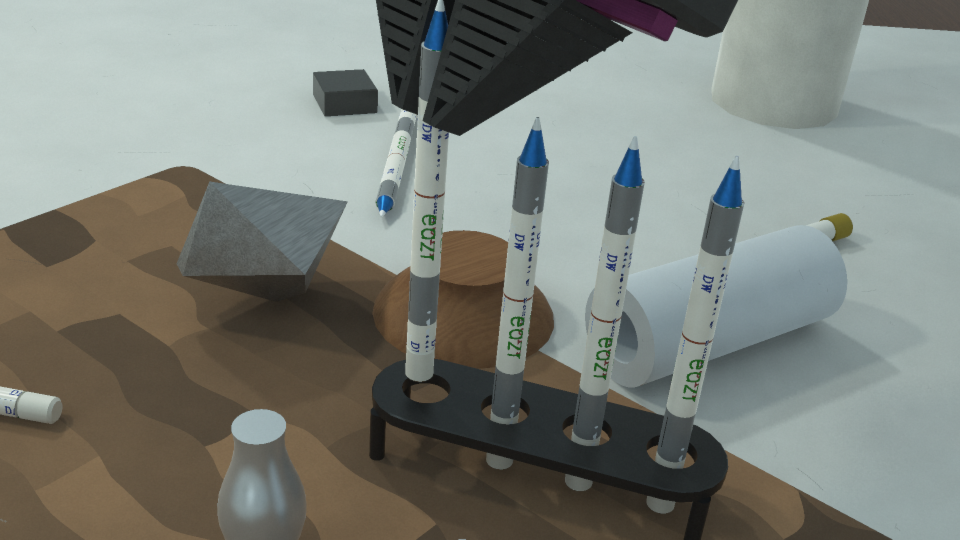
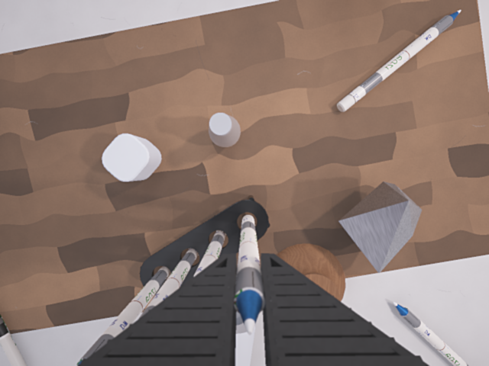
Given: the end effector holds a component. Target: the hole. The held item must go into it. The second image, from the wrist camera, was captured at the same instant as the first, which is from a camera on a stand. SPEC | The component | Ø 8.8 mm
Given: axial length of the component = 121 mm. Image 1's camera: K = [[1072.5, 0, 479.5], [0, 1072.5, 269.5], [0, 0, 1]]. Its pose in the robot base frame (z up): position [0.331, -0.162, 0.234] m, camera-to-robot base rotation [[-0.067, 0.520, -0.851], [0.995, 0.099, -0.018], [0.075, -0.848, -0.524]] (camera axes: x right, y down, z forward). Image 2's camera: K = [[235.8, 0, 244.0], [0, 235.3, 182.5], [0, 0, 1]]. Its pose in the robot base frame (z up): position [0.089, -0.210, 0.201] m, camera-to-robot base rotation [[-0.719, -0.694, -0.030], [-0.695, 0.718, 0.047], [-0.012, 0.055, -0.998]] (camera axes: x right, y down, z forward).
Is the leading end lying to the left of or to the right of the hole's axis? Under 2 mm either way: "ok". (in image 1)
Left
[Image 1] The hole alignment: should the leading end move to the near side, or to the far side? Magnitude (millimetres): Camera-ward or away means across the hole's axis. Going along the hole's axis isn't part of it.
1 mm to the far side
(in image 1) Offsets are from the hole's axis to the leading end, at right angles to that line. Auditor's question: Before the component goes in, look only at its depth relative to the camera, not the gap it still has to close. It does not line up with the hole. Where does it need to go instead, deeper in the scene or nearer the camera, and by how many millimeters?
Deeper in the scene, 1 mm
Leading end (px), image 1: [419, 375]
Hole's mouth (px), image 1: [426, 387]
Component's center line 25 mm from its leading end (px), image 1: [422, 309]
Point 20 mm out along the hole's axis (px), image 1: [429, 336]
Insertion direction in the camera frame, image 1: [-0.07, 0.85, 0.52]
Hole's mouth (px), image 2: [247, 222]
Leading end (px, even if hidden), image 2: [248, 220]
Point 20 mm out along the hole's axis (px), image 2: [247, 228]
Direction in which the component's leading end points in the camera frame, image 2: [0.01, -0.06, 1.00]
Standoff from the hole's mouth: 6 mm
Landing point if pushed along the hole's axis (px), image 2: [248, 218]
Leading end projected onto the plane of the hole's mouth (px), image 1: [418, 389]
